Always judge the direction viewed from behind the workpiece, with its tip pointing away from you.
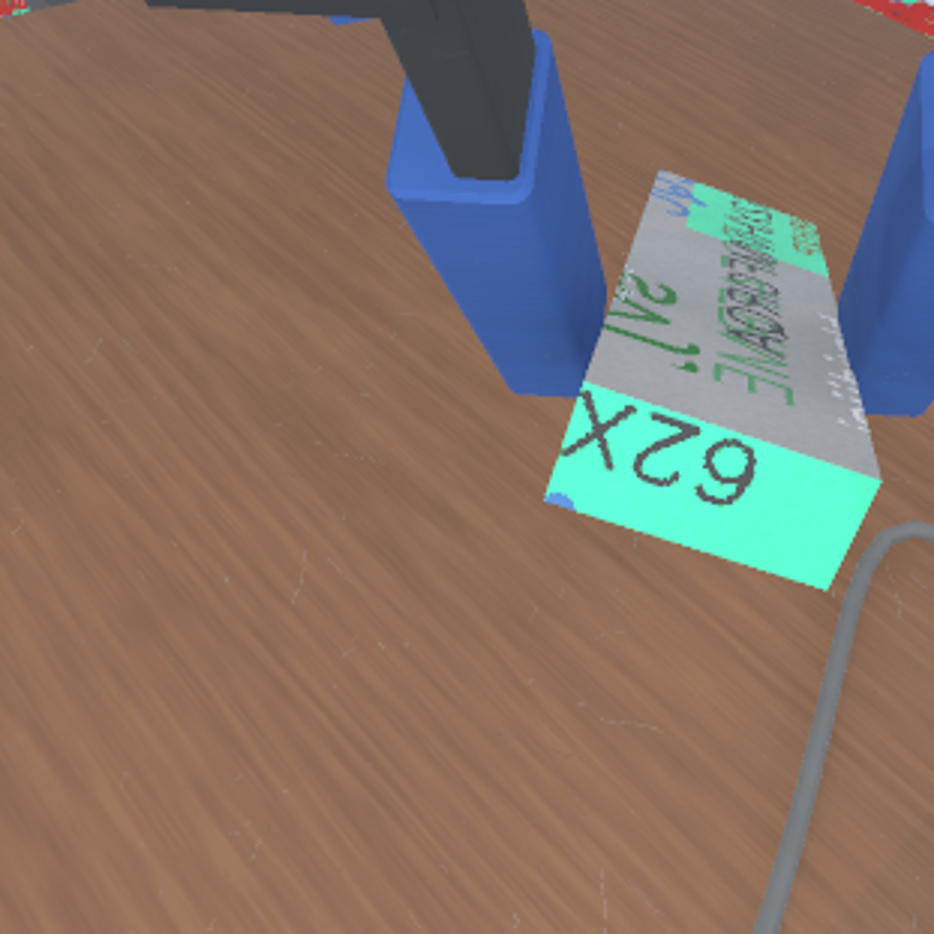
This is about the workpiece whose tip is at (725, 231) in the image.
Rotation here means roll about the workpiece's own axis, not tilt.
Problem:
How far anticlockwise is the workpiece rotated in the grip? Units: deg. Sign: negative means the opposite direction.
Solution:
-17
